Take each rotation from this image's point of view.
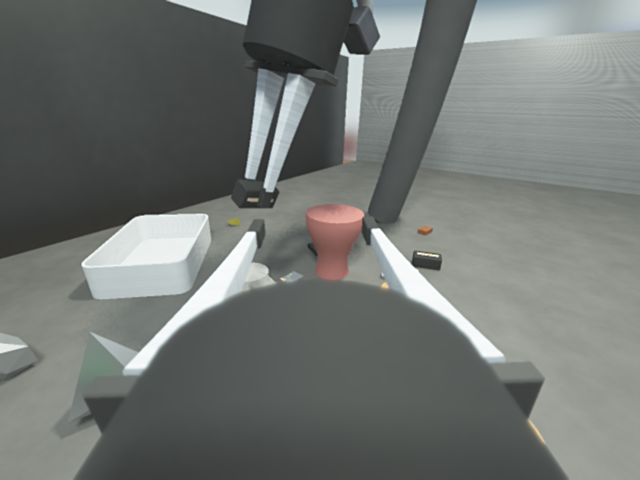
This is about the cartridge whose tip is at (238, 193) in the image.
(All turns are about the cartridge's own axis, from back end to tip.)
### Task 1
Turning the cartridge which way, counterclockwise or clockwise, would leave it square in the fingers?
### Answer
Counterclockwise
